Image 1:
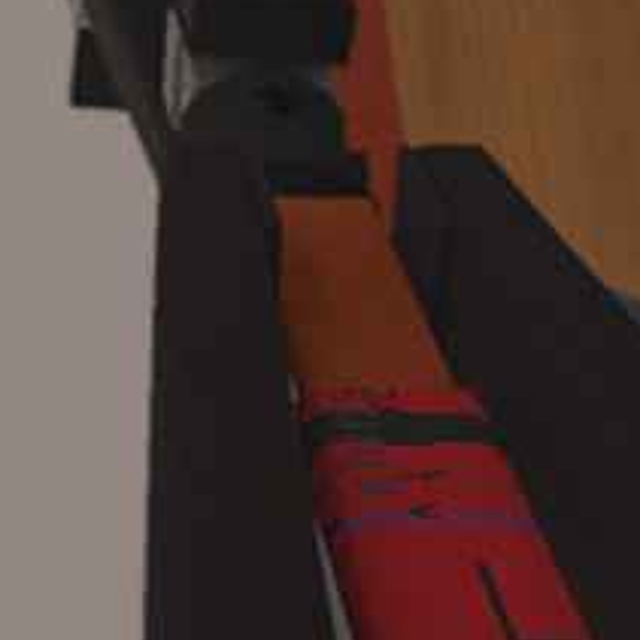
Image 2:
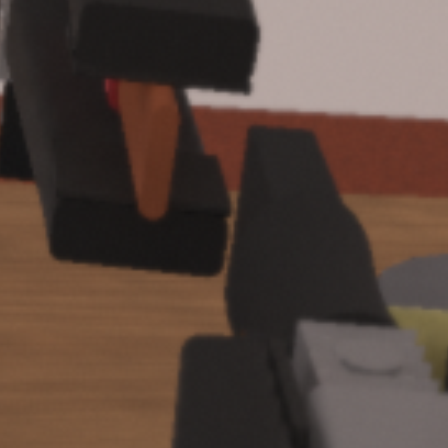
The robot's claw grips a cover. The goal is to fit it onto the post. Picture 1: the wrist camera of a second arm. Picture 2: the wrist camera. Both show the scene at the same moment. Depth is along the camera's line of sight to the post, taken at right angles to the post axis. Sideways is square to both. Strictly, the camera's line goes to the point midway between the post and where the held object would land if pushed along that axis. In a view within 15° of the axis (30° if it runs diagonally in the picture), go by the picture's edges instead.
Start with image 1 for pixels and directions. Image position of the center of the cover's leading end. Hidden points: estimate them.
[314, 308]

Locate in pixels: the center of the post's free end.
[308, 212]

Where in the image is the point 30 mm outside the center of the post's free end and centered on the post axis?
[264, 96]

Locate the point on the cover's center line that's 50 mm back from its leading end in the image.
[261, 124]

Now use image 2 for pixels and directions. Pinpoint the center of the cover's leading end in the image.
[270, 201]

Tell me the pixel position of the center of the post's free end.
[159, 162]

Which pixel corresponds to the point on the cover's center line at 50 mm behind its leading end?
[346, 421]

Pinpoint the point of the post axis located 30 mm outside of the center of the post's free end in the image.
[182, 267]

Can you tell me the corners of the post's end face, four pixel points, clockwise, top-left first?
[153, 105], [181, 108], [164, 219], [137, 216]

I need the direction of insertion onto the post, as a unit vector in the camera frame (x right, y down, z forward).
[0.00, -0.26, 0.96]

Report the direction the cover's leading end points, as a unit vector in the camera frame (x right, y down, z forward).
[-0.02, -0.30, 0.95]

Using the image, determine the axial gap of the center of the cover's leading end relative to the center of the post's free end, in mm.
3.6 mm

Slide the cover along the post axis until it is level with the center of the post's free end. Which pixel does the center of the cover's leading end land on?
[266, 189]

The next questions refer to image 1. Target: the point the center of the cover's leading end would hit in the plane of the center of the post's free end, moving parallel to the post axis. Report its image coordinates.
[320, 325]

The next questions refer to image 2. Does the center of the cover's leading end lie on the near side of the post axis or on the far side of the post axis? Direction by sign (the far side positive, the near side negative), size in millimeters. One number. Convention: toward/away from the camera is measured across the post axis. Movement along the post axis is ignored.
6.4

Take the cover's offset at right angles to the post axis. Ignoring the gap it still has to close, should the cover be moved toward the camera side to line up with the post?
Yes

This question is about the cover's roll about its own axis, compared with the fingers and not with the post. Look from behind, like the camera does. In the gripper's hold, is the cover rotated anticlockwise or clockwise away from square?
It's rotated clockwise by 3 degrees.

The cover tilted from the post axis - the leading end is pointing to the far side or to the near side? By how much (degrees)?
Near side, 2°

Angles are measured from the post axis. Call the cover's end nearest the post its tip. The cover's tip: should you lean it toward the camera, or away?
away

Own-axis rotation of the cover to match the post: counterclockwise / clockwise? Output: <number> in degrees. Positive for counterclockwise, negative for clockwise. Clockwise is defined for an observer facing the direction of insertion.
-1

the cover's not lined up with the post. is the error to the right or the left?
to the right
